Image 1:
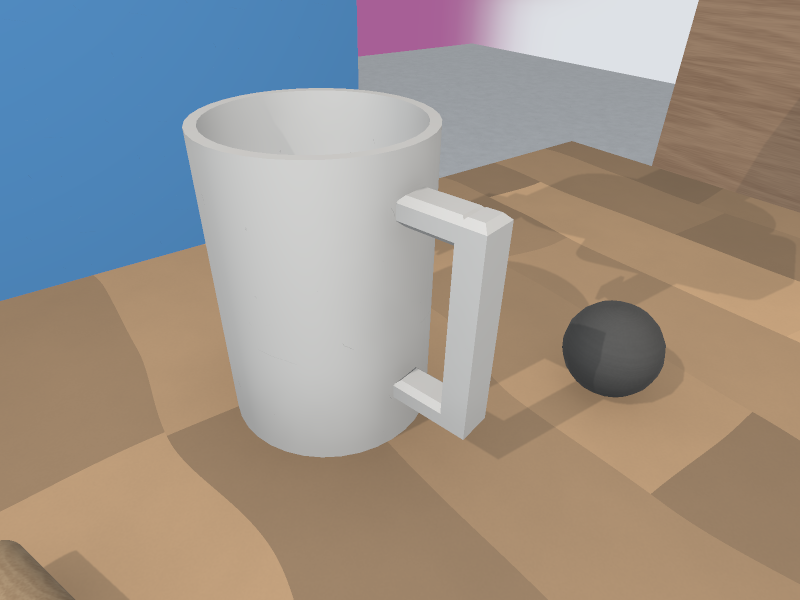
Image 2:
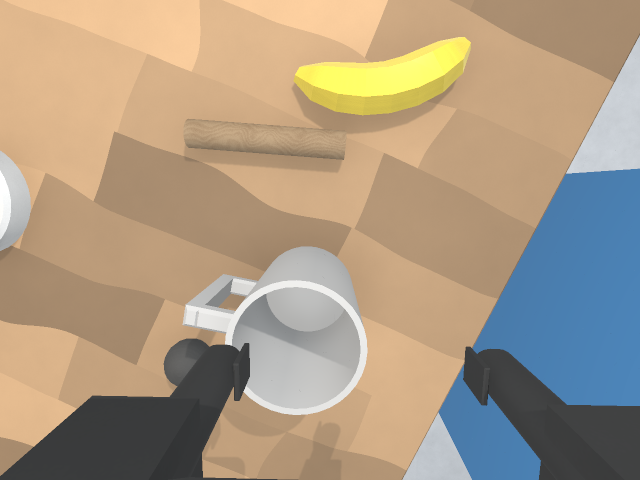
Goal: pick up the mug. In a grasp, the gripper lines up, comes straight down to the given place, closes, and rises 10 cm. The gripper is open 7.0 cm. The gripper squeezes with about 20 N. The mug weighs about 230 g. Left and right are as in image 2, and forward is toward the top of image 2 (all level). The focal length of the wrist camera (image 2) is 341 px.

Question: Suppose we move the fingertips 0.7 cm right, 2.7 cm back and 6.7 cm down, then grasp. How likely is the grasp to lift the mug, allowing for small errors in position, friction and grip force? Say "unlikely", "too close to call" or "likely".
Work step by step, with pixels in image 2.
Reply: Open fingertips: [292, 345] and [424, 348]
Their height above the table: 9.5 cm
Way in: clear.
The fingers overlap it by 0.8 cm from their tips.
Width at the pads: 0.3 cm
Once gripped, the pads press on it head-on.
Weight: about 230 g
Center of mass: [294, 308], 4.1 cm horizontally from the middle of where it's gripped
The pads can hold that.
Answer: likely

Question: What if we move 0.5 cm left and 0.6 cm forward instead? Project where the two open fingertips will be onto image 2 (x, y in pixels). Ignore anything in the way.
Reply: [234, 342] and [450, 346]

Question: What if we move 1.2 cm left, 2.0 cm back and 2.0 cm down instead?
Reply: [233, 382] and [410, 385]

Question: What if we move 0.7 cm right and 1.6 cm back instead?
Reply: [271, 405] and [481, 409]

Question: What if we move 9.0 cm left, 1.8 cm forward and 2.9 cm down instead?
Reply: [47, 282] and [215, 284]

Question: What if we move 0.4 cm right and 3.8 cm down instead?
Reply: [278, 316] and [438, 319]

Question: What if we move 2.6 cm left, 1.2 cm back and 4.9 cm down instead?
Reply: [219, 332] and [366, 335]

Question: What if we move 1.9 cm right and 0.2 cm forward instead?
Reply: [307, 355] and [523, 359]

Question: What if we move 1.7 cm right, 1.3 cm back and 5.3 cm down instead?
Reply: [310, 332] and [455, 334]
